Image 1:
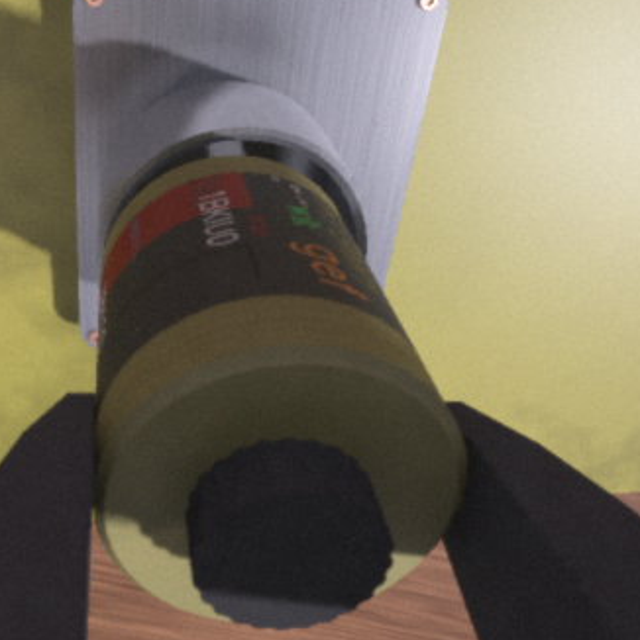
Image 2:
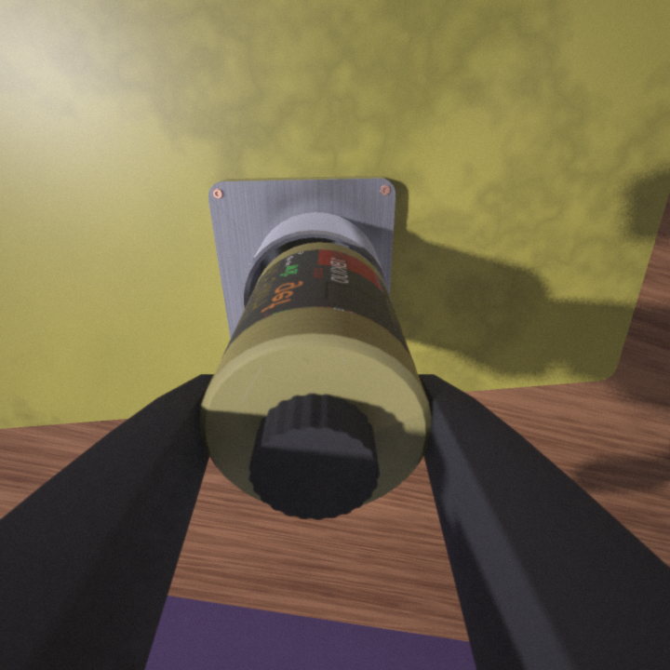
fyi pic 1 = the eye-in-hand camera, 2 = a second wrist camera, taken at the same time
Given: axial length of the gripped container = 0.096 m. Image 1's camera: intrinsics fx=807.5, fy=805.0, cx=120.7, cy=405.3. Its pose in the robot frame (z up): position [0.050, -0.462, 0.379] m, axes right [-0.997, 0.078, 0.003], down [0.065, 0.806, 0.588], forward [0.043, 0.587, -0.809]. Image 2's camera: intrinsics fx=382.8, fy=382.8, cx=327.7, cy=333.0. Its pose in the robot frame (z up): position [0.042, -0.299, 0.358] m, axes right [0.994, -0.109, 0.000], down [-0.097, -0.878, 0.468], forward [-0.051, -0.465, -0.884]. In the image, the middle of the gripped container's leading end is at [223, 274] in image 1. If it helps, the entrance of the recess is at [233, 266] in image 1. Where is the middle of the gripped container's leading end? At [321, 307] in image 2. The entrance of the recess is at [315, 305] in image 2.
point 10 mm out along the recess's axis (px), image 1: [238, 284]
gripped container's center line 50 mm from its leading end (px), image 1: [250, 389]
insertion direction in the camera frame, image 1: [0.00, -0.59, 0.81]
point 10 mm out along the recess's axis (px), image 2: [314, 314]
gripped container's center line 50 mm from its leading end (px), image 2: [318, 367]
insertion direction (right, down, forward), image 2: [0.00, -0.47, 0.88]
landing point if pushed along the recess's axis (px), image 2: [321, 304]
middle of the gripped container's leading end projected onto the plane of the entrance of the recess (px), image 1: [222, 267]

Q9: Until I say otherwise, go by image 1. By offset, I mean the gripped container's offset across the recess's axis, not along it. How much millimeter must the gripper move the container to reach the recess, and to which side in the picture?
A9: 2.9 mm to the right

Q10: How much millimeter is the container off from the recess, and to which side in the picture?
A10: 2.9 mm to the left
